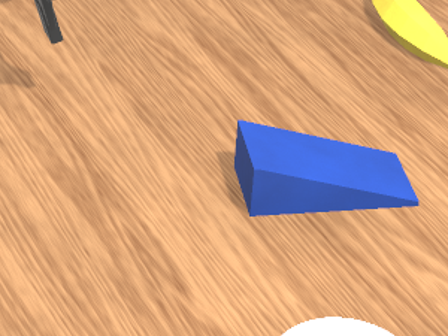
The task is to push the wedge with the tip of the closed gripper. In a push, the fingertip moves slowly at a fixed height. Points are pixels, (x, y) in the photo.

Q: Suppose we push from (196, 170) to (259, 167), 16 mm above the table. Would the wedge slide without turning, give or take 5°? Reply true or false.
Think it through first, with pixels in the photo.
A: In the photo, it goes mostly right.
The center of mass is at (303, 171). Projected to the push's height, it's at (304, 164).
The push's line passes through the center of mass.
Pushing right, through the center of mass, slides it with almost no turn.
Answer: true
